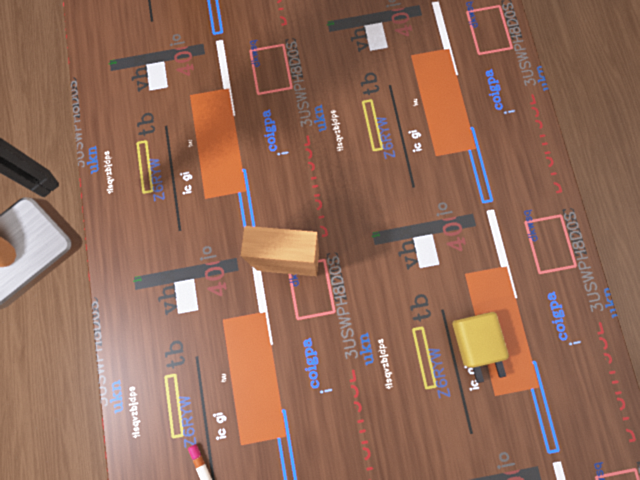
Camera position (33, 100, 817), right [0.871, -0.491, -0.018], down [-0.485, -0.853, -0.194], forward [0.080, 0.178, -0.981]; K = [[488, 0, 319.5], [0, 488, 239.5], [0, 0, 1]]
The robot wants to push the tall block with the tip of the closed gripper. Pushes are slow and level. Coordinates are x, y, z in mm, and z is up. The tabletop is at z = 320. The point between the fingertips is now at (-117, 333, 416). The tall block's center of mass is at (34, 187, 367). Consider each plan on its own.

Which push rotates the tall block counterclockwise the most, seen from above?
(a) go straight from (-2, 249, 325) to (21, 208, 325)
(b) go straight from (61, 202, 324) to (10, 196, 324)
(b)

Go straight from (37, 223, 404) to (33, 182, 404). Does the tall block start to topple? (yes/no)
yes

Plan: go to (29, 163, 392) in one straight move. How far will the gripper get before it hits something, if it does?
About 170 mm

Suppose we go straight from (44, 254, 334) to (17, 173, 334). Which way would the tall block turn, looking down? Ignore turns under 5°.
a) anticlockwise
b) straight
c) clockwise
a

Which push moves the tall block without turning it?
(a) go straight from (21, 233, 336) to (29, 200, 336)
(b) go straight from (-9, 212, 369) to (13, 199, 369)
(b)

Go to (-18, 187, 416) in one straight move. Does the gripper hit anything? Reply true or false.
false
